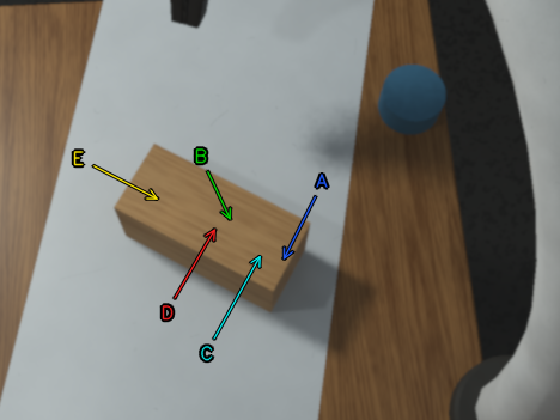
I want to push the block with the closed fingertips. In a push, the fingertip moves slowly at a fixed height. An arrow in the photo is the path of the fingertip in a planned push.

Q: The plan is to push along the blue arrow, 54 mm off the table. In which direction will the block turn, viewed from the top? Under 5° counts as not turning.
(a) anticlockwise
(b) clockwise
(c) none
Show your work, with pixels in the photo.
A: The push goes from (315, 196) to (284, 258).
In the photo, it goes mostly down.
The center of mass is at (213, 229). Projected to the push's height, it's at (212, 221).
The push's line passes right of the center of mass.
Pushing down, right of the center of mass, turns it clockwise.
Answer: b
